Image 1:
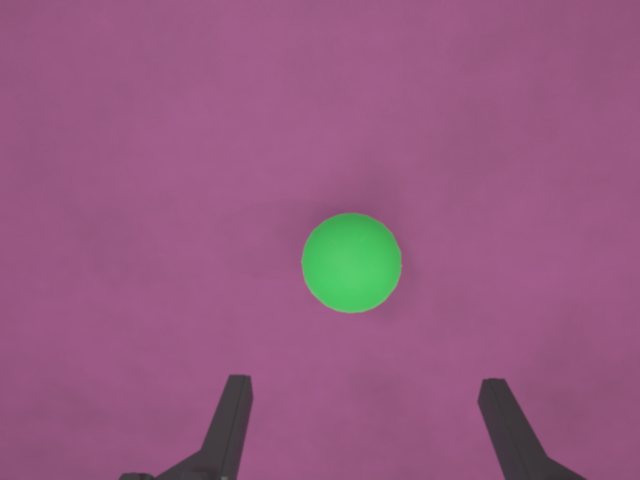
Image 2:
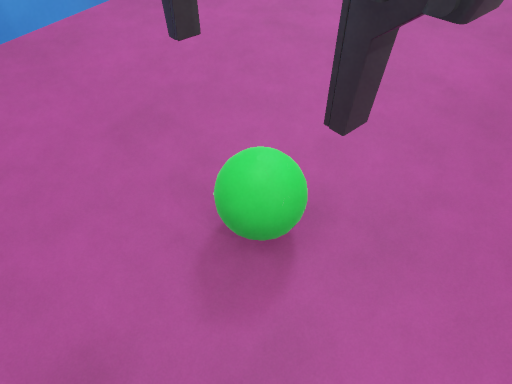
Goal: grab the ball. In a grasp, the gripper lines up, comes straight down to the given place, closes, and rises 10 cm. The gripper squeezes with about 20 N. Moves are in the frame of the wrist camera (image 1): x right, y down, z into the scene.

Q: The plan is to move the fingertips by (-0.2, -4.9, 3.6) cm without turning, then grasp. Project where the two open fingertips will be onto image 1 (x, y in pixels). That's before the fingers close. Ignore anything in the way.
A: (261, 232) and (439, 233)

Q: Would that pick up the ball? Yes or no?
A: No
